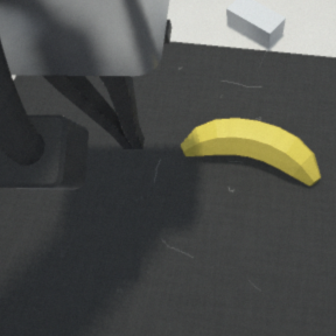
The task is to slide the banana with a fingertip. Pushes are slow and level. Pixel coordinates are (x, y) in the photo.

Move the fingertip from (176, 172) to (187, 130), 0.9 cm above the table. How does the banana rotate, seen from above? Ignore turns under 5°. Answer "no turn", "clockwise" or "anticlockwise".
clockwise
